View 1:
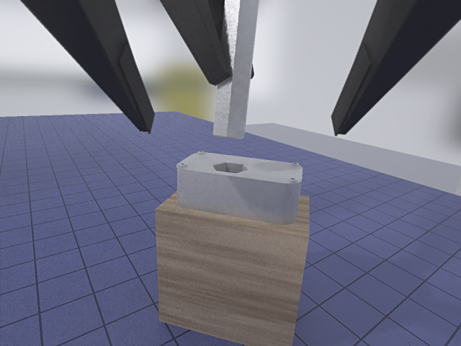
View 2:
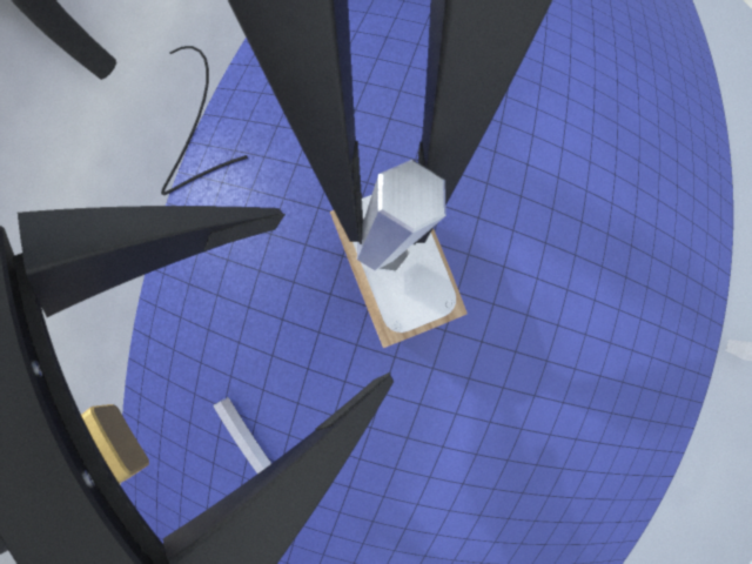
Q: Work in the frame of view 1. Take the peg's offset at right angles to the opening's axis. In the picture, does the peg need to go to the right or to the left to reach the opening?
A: It needs to go to the right.

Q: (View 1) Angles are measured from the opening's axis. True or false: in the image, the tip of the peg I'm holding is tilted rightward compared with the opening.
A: False

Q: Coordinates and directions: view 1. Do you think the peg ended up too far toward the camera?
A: Yes

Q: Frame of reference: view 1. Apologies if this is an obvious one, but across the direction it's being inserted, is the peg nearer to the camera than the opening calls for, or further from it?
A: nearer

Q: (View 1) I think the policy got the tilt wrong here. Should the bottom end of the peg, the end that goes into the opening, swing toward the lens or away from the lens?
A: away

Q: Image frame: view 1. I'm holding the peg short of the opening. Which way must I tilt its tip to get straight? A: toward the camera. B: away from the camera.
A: B
